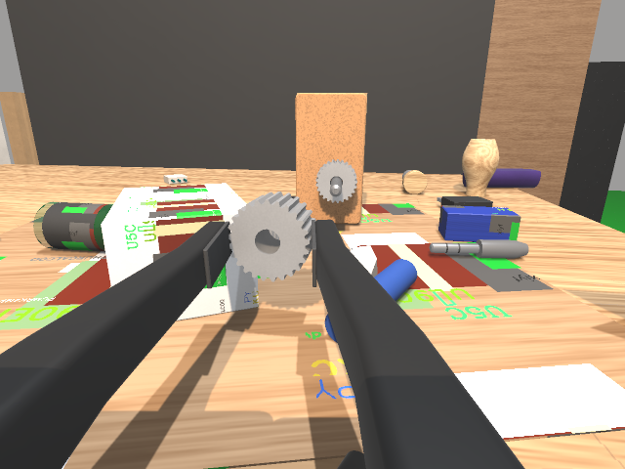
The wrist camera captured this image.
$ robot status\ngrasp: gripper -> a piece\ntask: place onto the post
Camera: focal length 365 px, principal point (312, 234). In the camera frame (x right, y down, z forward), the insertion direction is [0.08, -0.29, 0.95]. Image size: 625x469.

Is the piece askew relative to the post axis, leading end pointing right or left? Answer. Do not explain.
Right
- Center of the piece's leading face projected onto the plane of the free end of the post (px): (302, 190)
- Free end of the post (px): (335, 191)
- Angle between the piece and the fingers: 10.0 deg
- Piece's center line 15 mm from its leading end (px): (270, 239)
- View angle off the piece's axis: 20.9 deg
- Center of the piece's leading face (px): (280, 228)

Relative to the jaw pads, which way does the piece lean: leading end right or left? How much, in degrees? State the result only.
Right, 9.8 deg
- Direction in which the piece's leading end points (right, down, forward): [0.16, -0.27, 0.95]
